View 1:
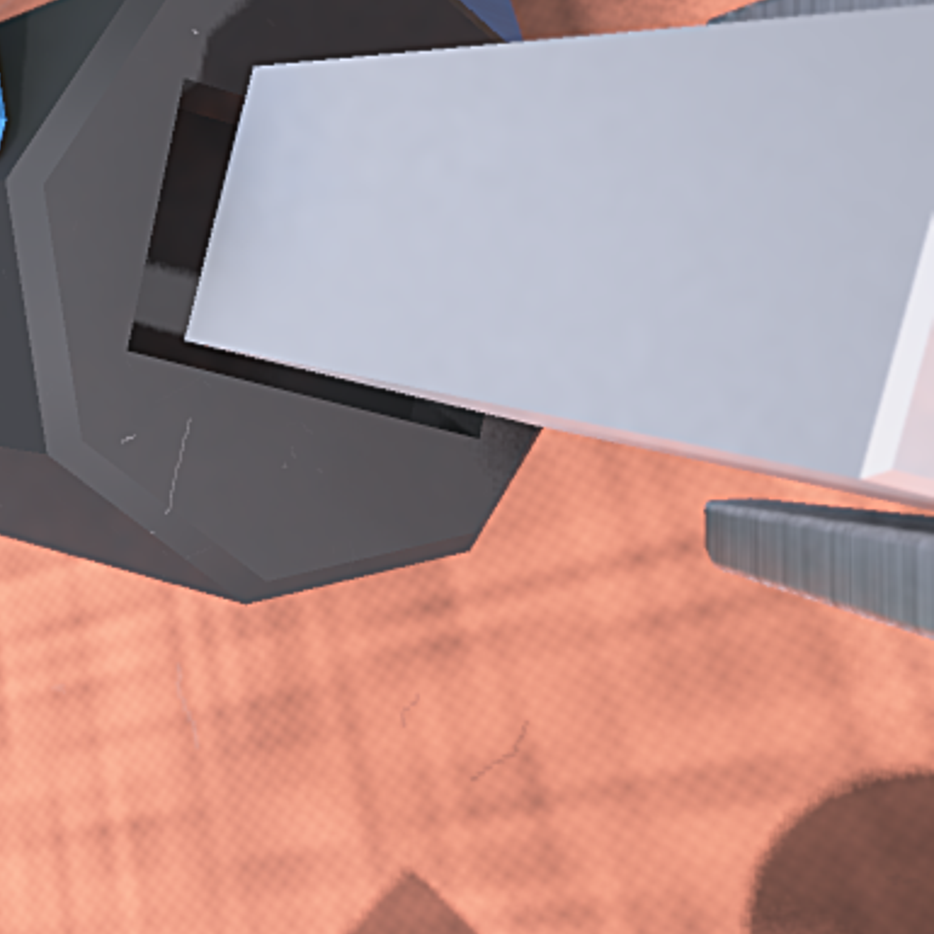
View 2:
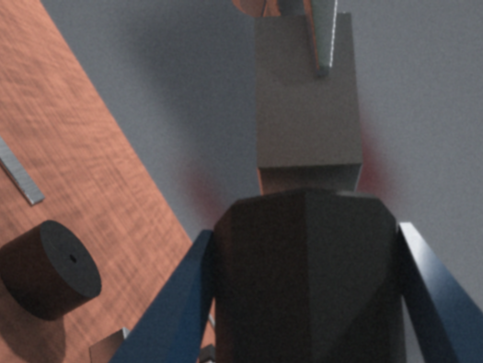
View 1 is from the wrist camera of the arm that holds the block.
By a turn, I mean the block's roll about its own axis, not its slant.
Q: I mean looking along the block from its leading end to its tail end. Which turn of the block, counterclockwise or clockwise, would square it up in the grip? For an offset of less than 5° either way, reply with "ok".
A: clockwise

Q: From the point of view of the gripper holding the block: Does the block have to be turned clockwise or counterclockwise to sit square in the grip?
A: counterclockwise

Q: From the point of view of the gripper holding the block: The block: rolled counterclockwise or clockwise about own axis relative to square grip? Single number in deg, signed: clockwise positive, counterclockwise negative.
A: 14
